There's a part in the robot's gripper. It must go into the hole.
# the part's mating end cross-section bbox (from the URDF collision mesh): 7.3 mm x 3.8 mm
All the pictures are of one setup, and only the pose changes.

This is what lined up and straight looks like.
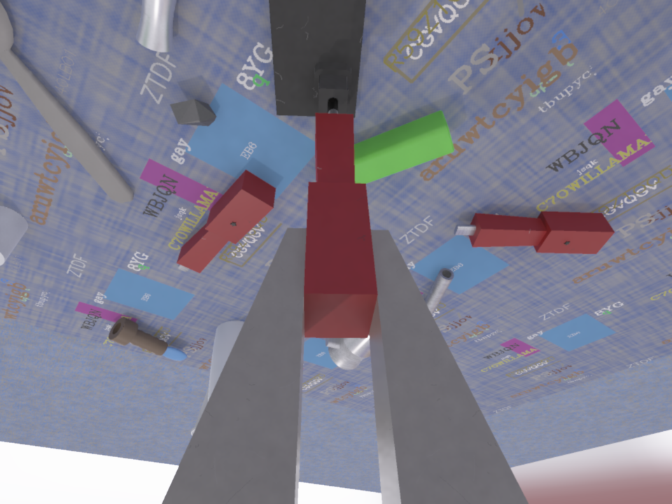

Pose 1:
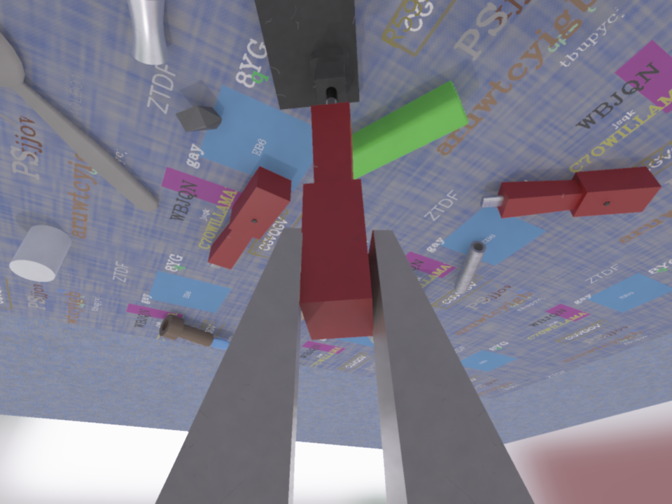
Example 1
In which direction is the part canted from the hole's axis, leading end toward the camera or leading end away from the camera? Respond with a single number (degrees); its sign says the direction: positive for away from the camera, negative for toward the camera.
0

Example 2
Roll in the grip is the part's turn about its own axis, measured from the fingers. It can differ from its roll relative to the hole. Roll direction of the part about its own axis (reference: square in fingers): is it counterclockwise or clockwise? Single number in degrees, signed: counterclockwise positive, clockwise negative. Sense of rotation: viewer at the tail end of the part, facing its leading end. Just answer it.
8

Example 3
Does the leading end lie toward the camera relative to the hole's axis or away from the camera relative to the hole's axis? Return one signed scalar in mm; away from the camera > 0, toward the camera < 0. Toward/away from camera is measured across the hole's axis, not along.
0
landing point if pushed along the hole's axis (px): (331, 96)

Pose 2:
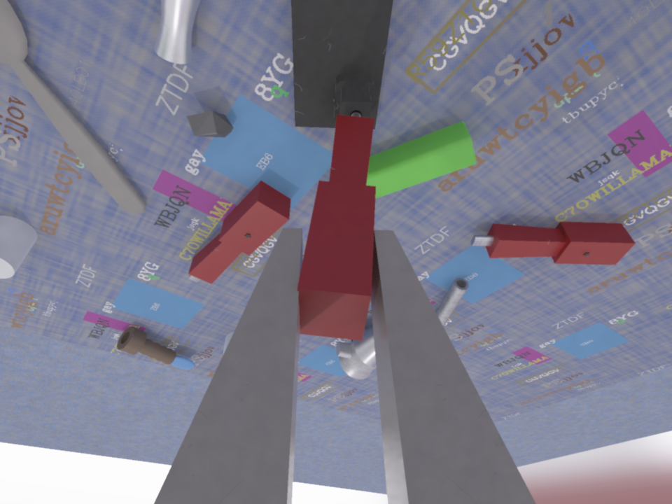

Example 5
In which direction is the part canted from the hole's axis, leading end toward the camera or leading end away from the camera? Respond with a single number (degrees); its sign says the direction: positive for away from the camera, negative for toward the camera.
2

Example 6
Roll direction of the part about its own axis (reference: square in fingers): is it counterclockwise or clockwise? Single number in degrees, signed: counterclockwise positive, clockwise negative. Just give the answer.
0

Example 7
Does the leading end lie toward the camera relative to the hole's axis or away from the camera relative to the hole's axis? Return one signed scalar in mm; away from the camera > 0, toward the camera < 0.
0
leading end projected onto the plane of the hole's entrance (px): (355, 120)

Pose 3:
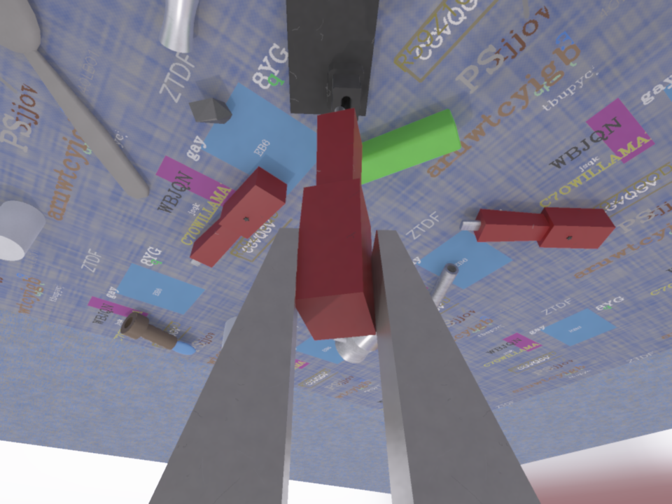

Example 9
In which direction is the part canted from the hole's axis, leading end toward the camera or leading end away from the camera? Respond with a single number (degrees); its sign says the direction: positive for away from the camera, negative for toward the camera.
-1

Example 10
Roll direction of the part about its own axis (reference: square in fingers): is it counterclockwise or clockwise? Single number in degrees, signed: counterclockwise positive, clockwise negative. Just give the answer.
16

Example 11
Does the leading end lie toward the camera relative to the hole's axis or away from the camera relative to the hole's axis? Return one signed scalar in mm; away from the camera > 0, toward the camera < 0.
-4
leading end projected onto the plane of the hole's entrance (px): (339, 95)

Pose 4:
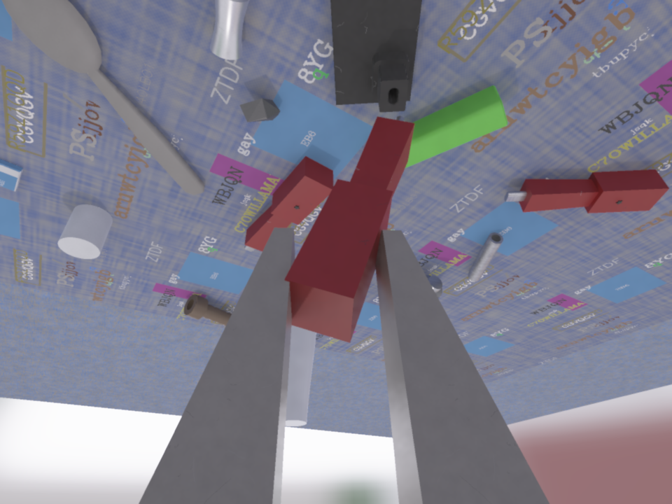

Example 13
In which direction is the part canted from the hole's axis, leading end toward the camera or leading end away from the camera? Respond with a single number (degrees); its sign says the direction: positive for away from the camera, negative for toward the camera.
12

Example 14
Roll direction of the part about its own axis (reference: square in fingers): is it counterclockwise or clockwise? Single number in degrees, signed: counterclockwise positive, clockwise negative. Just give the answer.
2

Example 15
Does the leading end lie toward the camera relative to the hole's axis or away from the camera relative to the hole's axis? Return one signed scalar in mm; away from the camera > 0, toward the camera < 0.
-4
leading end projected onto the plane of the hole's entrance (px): (392, 88)

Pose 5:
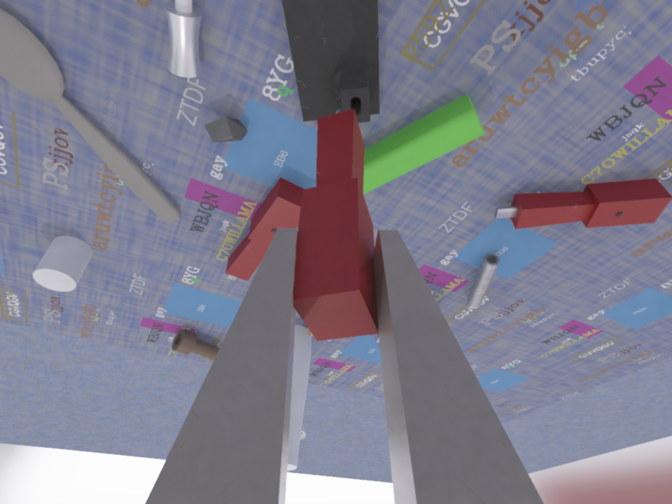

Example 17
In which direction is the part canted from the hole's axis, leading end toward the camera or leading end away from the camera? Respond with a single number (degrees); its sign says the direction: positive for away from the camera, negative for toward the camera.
0

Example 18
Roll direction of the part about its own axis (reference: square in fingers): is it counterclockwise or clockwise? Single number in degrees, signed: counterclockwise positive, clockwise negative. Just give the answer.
20

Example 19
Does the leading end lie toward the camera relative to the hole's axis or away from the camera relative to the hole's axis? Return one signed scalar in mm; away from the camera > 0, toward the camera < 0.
-2
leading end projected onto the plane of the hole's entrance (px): (341, 102)

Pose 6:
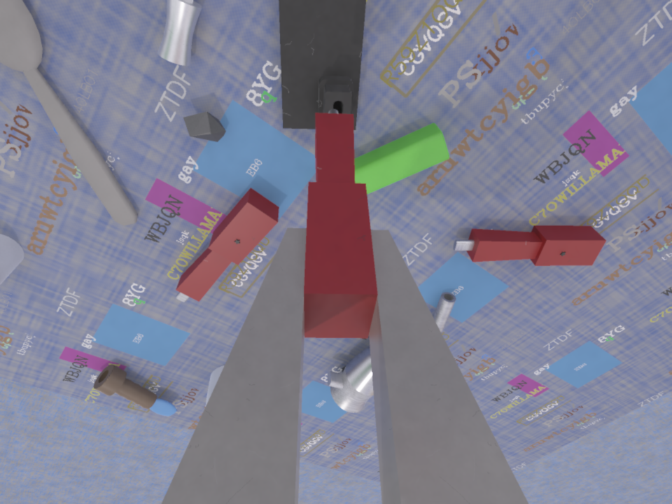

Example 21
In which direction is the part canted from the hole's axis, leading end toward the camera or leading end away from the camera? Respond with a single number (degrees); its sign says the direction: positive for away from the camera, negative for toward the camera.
-11

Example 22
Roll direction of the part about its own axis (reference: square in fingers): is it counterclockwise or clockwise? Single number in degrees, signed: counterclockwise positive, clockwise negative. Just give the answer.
0

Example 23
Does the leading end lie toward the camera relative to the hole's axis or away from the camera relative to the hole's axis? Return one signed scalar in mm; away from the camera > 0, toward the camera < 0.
-4
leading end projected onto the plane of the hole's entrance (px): (329, 101)

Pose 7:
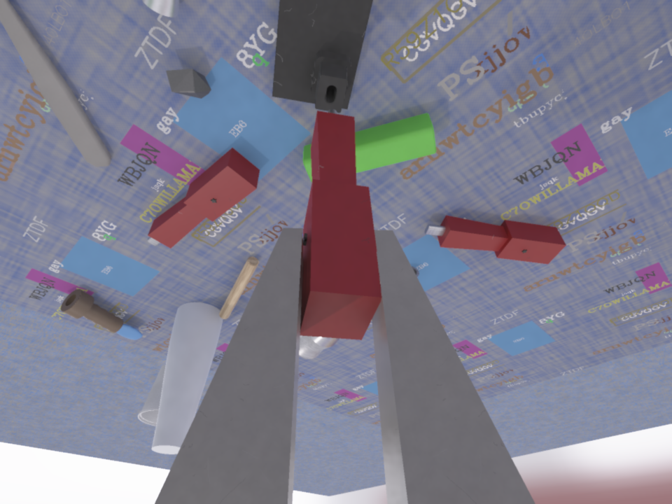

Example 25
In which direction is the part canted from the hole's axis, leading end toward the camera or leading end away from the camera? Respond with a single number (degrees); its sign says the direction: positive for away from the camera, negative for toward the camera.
0

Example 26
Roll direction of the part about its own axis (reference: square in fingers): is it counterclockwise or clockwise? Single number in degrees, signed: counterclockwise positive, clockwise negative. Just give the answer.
-8

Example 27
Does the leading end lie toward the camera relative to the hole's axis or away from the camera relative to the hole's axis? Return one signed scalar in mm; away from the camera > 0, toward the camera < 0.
0
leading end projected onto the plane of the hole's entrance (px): (330, 94)
